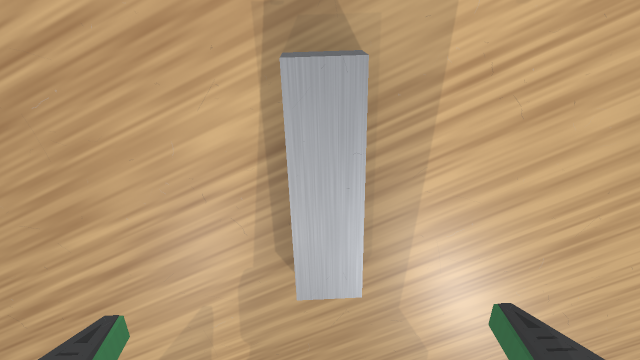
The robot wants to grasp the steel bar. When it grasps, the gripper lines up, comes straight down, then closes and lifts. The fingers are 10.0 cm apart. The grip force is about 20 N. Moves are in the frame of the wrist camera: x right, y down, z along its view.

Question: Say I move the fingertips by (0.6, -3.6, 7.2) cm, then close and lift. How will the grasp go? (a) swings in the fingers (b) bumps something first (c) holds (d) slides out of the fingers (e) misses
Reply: e

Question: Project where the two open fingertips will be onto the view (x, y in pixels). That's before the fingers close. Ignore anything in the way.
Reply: (221, 186) and (431, 182)

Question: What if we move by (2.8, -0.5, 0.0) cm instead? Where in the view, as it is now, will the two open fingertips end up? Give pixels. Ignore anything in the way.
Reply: (231, 305) and (591, 294)

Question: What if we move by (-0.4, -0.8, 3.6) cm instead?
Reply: (168, 265) and (434, 258)

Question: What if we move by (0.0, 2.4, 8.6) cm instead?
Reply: (217, 305) and (412, 299)
